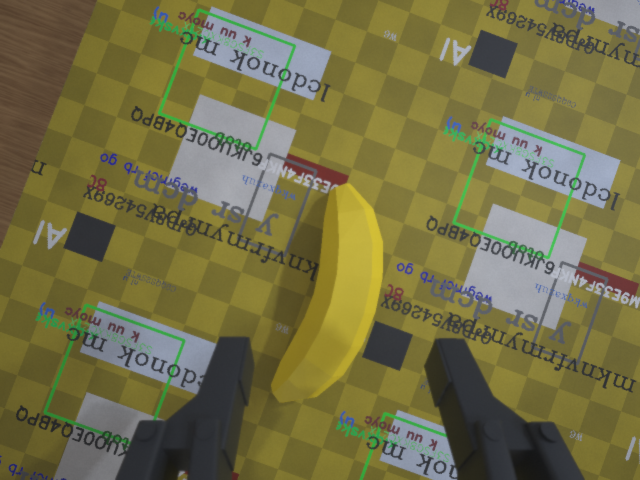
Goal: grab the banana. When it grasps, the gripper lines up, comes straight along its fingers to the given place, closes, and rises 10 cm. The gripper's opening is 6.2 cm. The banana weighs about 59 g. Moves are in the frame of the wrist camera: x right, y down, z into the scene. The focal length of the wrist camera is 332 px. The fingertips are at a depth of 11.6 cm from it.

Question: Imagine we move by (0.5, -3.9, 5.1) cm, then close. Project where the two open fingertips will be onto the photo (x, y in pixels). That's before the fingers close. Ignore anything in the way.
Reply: (281, 240) and (404, 241)

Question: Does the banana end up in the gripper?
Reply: Yes
